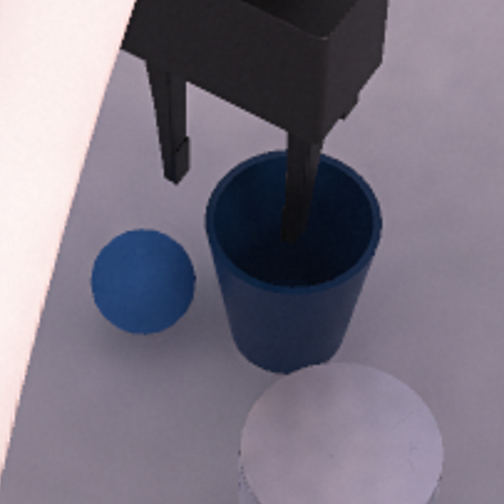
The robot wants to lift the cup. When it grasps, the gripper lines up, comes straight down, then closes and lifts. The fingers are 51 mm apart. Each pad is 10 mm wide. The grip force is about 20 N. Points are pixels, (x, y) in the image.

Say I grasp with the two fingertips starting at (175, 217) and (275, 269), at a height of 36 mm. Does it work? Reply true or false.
true
